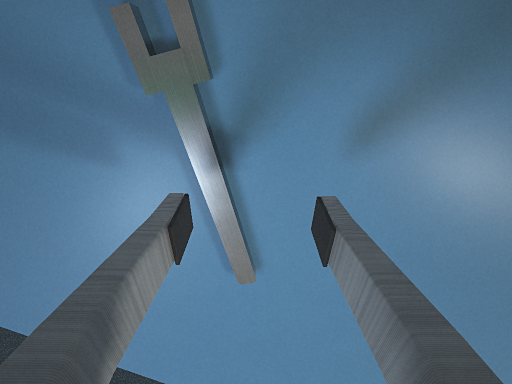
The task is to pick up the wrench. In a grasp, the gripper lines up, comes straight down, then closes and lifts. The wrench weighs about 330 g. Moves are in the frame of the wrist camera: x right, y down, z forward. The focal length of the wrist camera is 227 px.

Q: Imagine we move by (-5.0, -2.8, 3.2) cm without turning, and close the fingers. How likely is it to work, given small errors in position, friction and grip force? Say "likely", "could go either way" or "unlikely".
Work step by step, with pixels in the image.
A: Open fingertips: (132, 167) and (231, 169)
Their height above the table: 0.3 cm
Way in: clear.
The fingers overlap it by 0.8 cm from their tips.
Width at the pads: 1.9 cm
Once gripped, the pads press on it head-on.
Weight: about 330 g
Center of mass: (210, 171), 0.0 cm horizontally from the middle of where it's gripped
The pads can hold that.
Answer: likely
